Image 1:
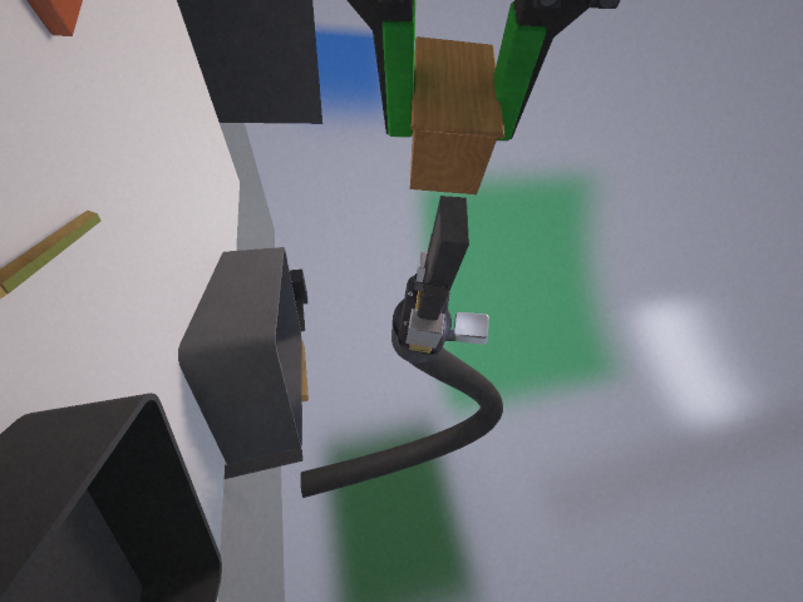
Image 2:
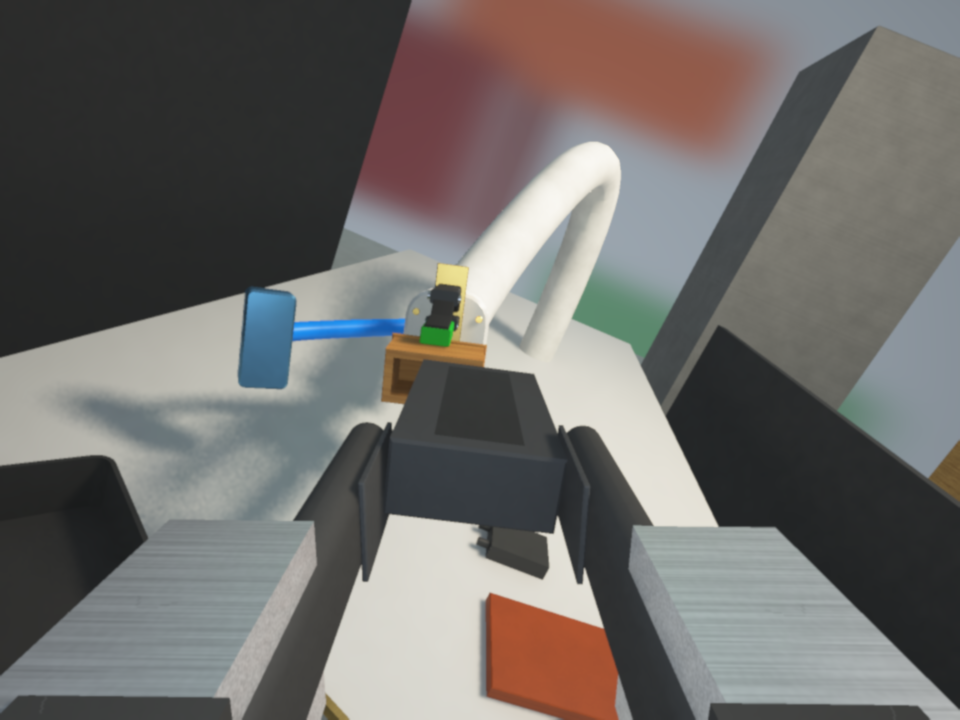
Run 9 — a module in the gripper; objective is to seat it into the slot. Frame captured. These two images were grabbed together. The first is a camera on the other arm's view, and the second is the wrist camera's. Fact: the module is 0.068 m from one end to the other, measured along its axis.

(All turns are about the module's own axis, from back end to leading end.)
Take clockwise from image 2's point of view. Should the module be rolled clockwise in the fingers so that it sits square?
No

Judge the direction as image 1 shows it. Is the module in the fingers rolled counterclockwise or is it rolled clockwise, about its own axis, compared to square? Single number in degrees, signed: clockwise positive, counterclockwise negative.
-7

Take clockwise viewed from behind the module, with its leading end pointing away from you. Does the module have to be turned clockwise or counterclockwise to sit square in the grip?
Counterclockwise
